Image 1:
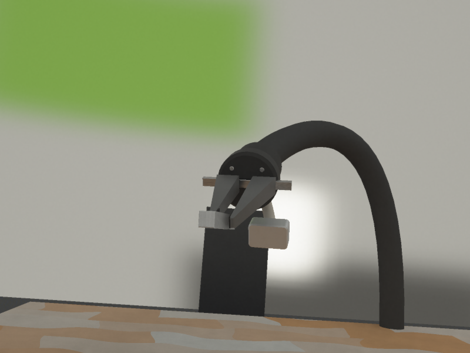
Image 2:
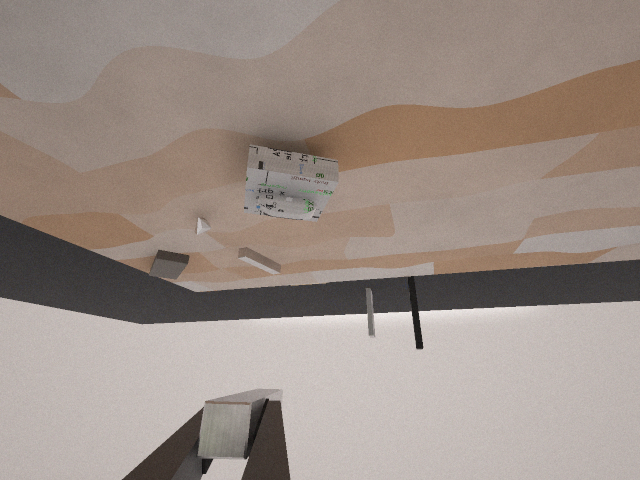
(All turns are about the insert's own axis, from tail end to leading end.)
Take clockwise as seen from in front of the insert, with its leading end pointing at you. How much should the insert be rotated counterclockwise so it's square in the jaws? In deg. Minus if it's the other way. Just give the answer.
-2
